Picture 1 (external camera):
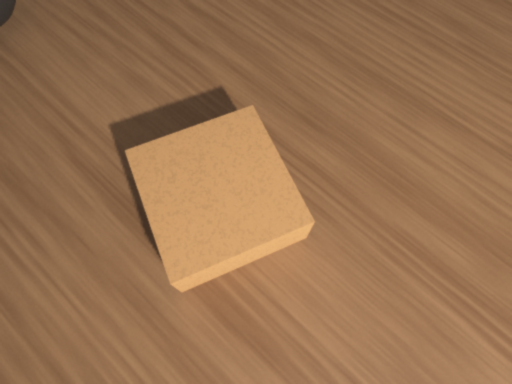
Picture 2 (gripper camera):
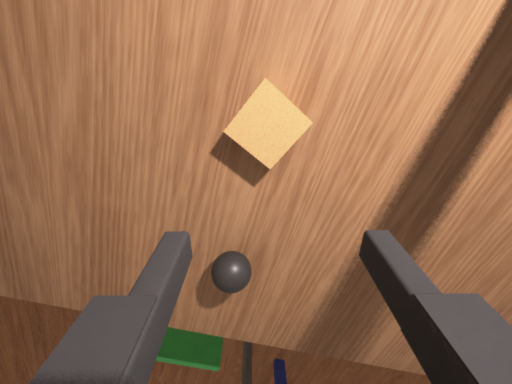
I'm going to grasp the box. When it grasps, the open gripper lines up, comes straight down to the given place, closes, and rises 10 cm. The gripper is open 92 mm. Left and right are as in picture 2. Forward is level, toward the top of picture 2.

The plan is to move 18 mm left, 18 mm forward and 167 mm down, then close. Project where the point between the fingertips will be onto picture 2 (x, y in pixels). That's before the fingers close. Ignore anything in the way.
(250, 138)

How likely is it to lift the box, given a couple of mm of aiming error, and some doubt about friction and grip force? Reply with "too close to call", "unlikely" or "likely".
unlikely

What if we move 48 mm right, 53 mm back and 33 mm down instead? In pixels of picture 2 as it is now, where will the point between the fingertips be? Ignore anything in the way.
(333, 273)

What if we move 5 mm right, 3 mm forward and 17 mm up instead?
(288, 262)
